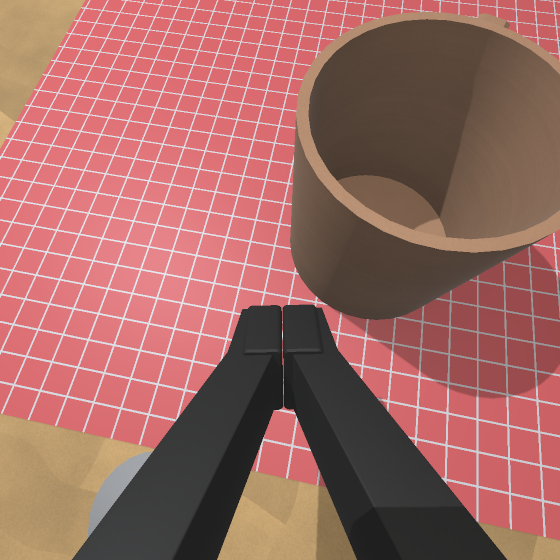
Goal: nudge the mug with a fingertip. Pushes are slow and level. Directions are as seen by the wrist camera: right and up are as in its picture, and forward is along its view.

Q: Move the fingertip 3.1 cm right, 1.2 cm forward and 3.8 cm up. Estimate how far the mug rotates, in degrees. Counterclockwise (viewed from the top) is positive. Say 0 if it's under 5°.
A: 0

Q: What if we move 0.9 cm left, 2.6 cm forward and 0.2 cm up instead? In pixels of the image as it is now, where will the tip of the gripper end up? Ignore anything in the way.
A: (260, 317)

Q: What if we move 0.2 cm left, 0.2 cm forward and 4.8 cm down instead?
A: (276, 483)

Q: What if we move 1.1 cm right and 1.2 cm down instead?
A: (317, 373)

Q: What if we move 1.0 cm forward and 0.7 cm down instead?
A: (282, 351)

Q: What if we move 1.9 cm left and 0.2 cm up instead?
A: (222, 326)

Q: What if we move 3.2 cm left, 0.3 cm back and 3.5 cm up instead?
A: (177, 220)

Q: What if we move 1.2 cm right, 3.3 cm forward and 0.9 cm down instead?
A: (311, 341)

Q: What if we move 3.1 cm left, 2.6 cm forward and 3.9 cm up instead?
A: (202, 224)
